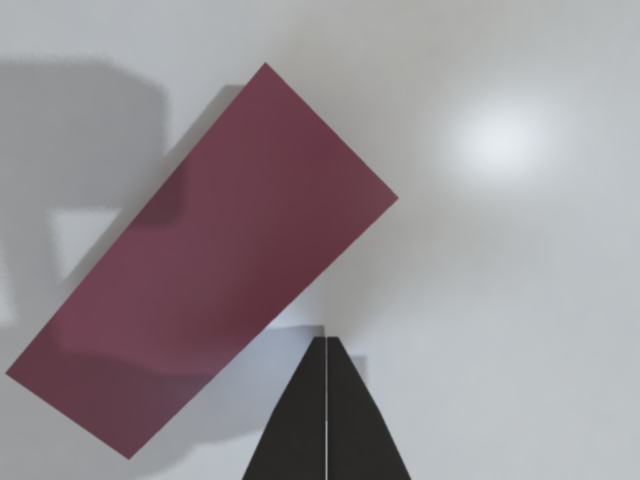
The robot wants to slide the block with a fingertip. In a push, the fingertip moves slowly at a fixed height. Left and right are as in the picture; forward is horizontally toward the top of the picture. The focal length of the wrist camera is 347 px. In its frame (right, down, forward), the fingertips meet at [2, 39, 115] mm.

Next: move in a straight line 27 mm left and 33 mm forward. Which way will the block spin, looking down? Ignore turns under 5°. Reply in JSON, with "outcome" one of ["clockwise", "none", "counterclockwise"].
{"outcome": "counterclockwise"}

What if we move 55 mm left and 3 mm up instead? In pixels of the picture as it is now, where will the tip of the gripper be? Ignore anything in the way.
[155, 361]
